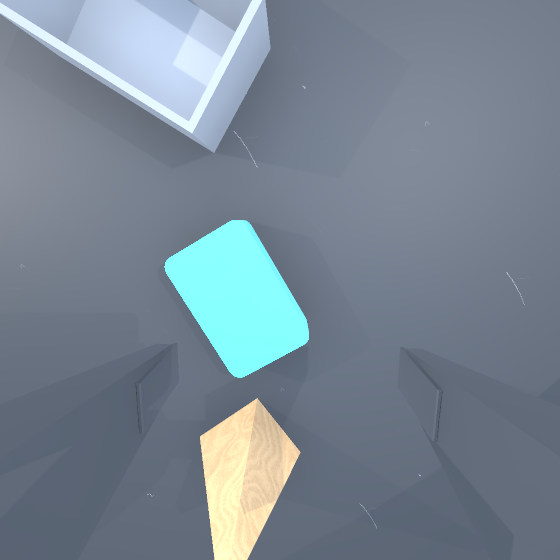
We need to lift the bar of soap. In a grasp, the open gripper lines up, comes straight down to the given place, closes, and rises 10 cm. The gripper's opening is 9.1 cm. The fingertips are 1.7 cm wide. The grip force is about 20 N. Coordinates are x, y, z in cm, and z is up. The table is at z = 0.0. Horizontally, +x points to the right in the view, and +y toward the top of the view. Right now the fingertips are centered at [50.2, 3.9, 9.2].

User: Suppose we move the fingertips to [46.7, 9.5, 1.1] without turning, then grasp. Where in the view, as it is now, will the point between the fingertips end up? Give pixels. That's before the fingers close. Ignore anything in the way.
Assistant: [232, 225]

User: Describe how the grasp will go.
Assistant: It slips out as the fingers close.
